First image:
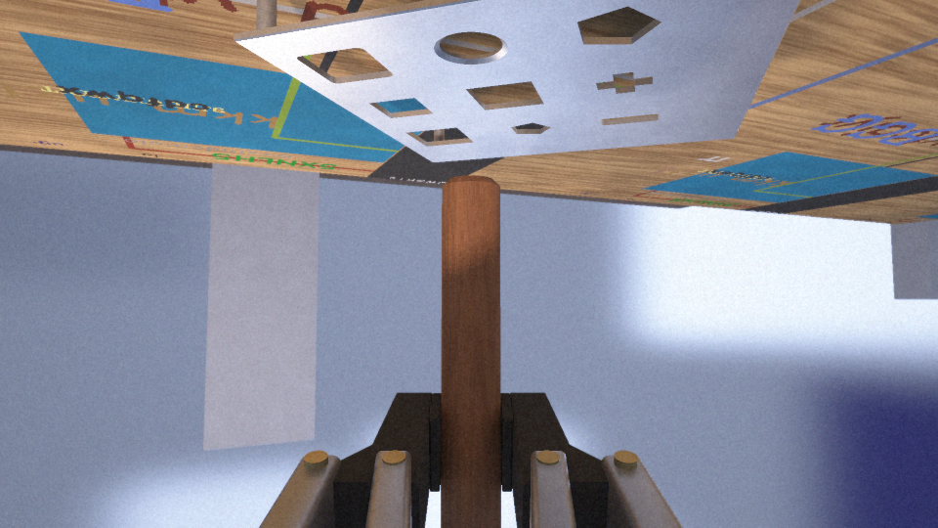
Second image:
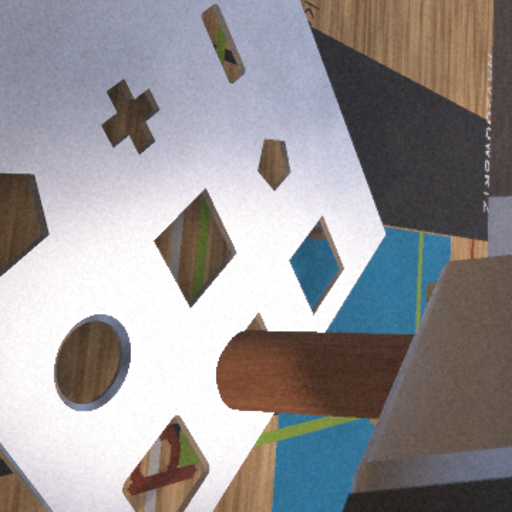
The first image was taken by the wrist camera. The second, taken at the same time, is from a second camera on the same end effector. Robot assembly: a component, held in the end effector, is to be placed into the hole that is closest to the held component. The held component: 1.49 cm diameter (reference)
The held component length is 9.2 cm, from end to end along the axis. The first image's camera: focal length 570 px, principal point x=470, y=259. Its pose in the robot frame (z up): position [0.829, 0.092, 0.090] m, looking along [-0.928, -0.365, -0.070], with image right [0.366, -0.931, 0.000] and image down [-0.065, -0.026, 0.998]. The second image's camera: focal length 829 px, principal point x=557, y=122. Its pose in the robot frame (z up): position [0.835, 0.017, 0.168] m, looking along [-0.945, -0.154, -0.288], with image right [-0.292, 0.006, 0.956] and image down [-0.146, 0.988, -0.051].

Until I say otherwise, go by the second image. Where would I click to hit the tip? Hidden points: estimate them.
x=235, y=369
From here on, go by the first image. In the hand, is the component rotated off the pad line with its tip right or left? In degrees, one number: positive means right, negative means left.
0
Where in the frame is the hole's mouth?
x=471, y=49
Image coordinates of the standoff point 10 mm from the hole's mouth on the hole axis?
x=471, y=86
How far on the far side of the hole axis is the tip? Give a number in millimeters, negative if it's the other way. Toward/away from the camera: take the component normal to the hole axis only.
-0.5
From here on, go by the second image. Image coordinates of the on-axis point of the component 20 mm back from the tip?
x=325, y=373
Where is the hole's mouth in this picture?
x=94, y=362
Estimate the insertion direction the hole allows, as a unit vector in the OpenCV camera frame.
[-0.96, 0.05, 0.29]
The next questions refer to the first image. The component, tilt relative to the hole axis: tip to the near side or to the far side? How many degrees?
0°
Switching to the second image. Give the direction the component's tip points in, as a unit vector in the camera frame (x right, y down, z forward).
[-0.96, 0.05, 0.29]
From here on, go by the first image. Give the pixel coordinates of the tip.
x=471, y=180
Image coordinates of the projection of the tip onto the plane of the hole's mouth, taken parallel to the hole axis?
x=471, y=48
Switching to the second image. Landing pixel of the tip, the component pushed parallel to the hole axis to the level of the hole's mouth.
x=92, y=363
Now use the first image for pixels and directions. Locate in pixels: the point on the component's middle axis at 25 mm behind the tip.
x=471, y=277
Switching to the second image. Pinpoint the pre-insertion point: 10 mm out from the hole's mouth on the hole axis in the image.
x=133, y=363
